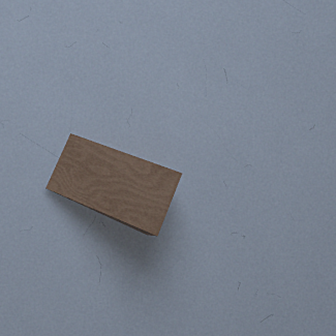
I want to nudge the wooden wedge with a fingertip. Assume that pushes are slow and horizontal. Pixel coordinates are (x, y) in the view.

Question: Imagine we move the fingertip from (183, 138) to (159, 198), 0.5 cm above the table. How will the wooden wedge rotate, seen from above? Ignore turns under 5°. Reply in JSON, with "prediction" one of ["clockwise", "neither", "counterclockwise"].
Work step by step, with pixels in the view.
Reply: In the view, it goes mostly down.
The center of mass is at (124, 188).
The push's line passes right of the center of mass.
Pushing down, right of the center of mass, turns it clockwise.
Answer: {"prediction": "clockwise"}
